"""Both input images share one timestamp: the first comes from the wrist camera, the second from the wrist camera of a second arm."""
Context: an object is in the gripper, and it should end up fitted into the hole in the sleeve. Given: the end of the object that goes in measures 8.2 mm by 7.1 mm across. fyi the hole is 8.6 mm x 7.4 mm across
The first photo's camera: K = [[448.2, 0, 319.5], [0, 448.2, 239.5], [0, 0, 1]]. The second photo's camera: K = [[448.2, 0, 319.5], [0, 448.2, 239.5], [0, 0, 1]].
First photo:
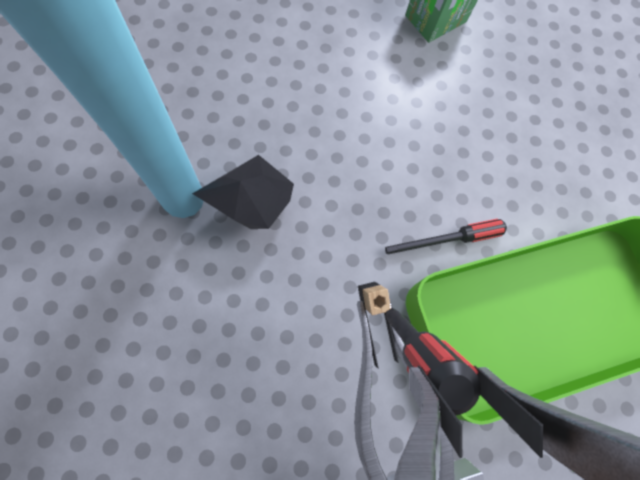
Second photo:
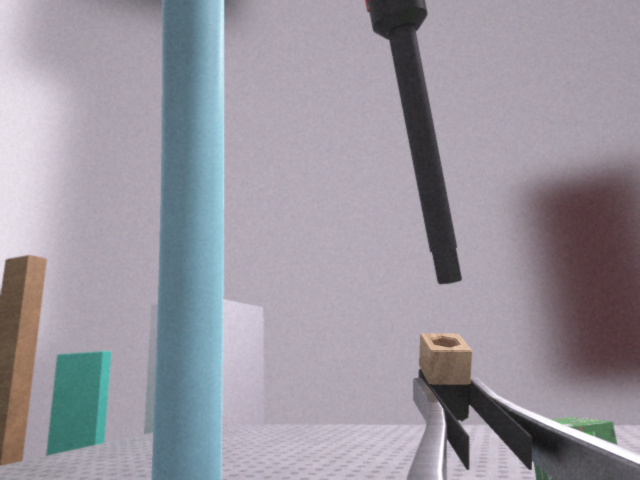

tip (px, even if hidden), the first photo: [392, 314]
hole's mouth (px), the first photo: [379, 302]
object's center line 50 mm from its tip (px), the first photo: [408, 334]
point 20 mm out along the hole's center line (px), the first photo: [391, 311]
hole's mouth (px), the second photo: [445, 341]
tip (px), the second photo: [449, 281]
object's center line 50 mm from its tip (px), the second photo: [418, 120]
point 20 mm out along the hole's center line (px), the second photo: [448, 279]
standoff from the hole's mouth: 20 mm
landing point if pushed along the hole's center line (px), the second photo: [446, 343]
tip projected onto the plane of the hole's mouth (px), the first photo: [380, 305]

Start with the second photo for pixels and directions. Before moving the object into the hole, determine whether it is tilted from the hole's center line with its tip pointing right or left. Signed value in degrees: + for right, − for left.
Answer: +13

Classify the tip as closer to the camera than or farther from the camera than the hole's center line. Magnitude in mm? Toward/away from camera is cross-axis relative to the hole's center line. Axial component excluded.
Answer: closer, 2 mm

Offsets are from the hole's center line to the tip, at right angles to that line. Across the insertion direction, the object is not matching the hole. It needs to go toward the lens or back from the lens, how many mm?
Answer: Back from the lens, 2 mm.

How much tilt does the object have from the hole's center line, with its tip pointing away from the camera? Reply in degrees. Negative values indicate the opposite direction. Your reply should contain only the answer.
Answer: -5

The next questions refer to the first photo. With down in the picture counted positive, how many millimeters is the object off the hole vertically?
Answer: 2 mm

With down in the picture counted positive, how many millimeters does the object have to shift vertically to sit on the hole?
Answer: -2 mm
